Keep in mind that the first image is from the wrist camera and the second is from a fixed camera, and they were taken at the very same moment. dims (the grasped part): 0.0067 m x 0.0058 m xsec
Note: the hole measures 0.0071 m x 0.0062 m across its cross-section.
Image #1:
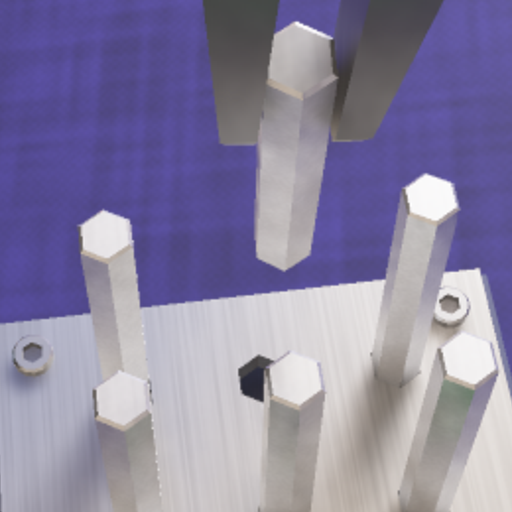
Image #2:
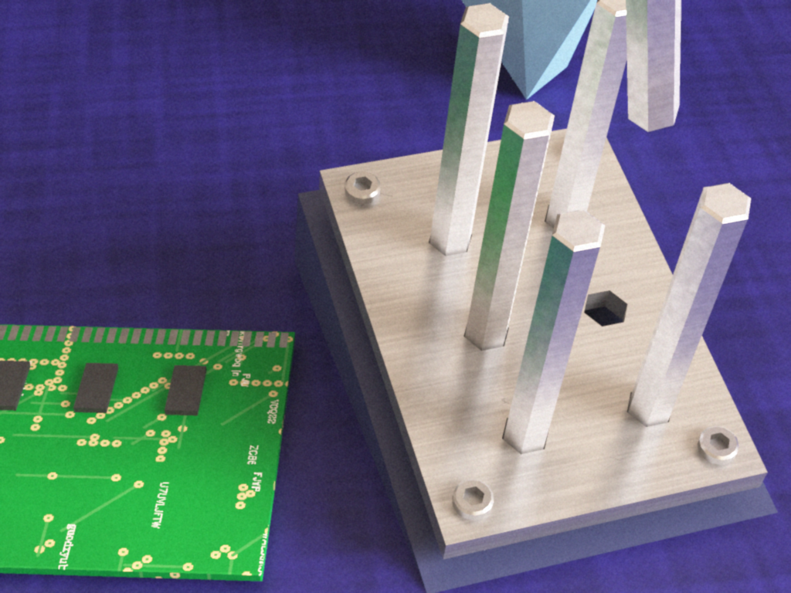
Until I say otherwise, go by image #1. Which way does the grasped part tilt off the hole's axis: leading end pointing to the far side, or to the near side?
far side
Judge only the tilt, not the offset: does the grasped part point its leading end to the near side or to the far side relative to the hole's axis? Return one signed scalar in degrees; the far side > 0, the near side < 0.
+12
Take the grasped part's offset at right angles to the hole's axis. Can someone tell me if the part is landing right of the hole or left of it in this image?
It's landing right of it.
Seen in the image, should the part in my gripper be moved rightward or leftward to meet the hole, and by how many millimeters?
Leftward, 1.6 mm
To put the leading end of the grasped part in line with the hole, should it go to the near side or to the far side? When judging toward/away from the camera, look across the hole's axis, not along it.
far side
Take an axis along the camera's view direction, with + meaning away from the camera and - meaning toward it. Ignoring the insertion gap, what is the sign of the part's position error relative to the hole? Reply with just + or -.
-
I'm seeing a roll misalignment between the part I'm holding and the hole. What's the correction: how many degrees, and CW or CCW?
4° CCW
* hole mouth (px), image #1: (262, 379)
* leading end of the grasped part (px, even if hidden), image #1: (282, 242)
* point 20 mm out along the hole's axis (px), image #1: (264, 316)
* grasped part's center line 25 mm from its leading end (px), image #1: (288, 173)
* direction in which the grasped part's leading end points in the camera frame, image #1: [0.05, 0.37, 0.93]
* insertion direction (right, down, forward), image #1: [0.04, 0.56, 0.83]
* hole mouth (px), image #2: (605, 308)
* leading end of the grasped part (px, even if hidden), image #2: (653, 114)
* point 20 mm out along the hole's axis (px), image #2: (631, 225)
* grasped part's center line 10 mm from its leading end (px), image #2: (653, 60)
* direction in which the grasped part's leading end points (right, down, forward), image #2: [0.14, 0.57, 0.81]
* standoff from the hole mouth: 44.6 mm
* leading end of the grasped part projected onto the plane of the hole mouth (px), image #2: (593, 317)
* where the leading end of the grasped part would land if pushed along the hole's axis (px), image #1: (273, 394)
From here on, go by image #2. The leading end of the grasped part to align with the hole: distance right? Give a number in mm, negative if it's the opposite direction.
+1.3
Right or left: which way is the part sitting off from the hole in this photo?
left
